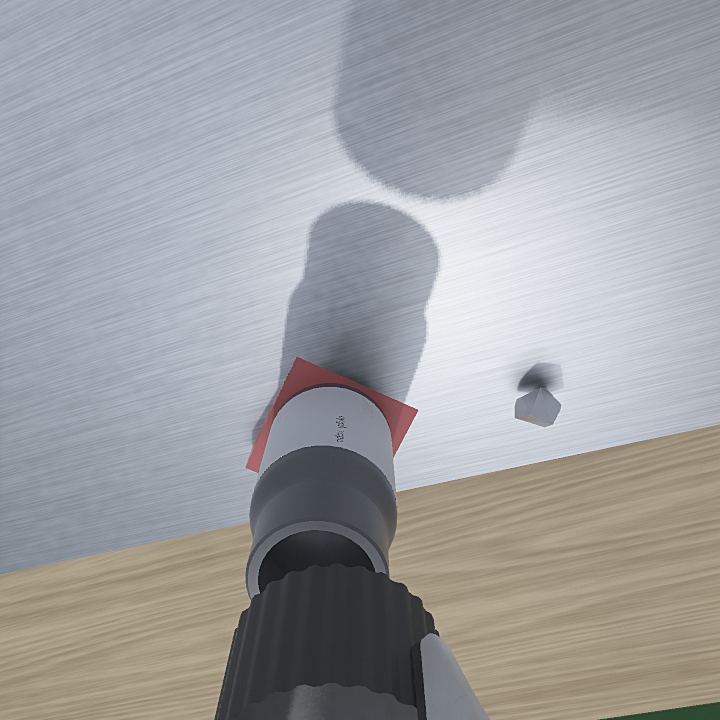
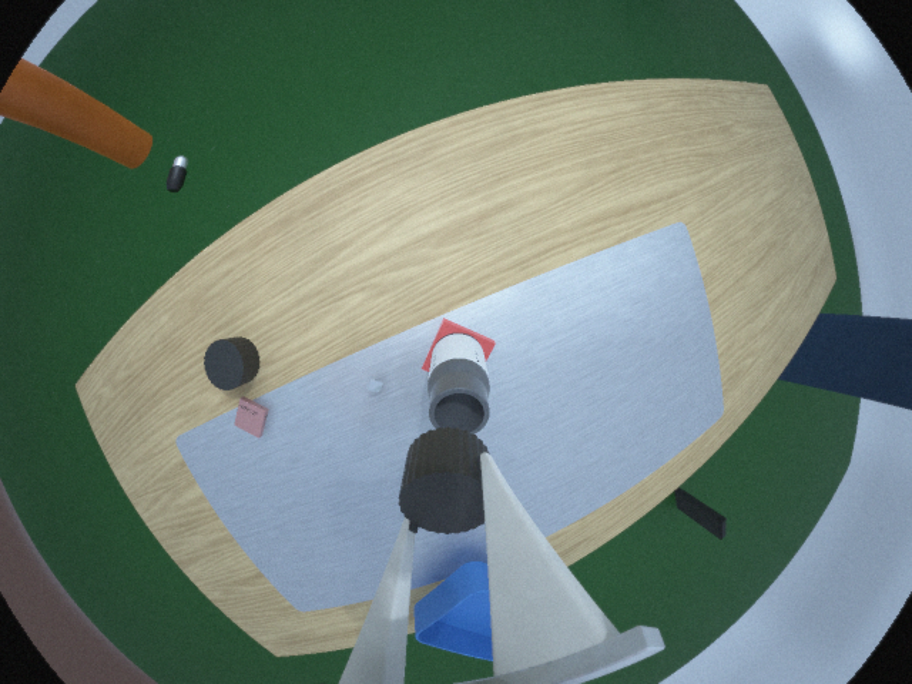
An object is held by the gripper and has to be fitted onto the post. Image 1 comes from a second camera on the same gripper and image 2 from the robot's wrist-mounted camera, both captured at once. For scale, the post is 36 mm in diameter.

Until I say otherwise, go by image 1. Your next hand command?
Move the object 5.4 mm left and 6.8 mm to the far side. Then push it straight on.

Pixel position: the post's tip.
(317, 582)

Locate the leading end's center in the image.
(336, 651)

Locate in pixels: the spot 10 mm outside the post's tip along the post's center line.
(314, 607)

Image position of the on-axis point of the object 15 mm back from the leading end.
(334, 708)

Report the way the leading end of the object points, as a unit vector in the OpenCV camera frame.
[0.00, -0.34, 0.94]

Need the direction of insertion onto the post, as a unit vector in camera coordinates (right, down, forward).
[0.00, -0.32, 0.95]

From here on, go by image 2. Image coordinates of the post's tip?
(459, 414)

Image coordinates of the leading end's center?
(448, 460)

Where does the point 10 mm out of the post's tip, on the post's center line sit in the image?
(459, 424)

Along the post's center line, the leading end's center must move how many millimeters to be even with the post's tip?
33.2 mm

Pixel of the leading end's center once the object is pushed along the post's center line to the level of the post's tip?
(449, 423)

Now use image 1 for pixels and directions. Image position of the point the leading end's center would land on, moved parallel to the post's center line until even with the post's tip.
(341, 560)
